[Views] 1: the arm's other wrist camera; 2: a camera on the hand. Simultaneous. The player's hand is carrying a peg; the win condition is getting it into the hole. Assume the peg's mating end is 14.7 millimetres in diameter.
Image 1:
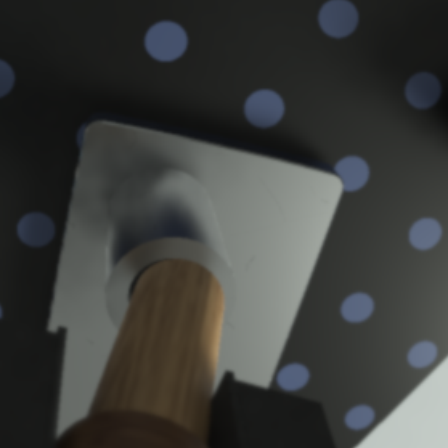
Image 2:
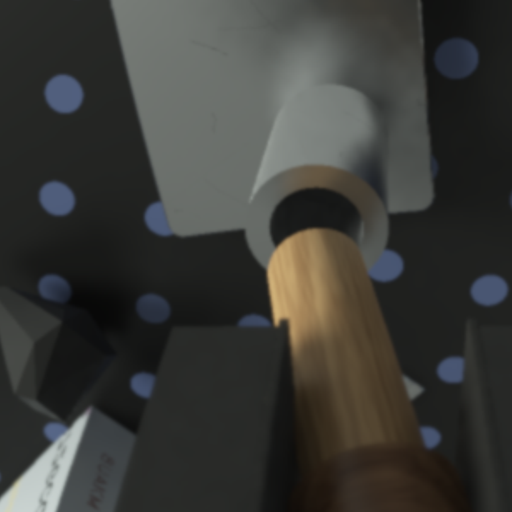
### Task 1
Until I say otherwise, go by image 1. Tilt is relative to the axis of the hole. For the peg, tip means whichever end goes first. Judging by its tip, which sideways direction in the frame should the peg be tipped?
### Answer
Left
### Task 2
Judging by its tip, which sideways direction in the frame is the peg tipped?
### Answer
Right
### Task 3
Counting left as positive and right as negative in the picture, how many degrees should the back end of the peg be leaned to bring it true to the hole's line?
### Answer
-10°
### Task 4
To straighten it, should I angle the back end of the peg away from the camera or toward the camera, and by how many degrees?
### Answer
Away from the camera, 5 degrees
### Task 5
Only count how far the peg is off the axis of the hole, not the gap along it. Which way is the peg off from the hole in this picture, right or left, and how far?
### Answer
Right, 1 mm
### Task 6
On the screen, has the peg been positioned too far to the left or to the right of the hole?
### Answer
It has been positioned too far to the right.
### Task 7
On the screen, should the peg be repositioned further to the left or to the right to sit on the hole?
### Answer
It should be repositioned further to the left.
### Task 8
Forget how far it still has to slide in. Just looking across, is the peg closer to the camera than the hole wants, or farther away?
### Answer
closer
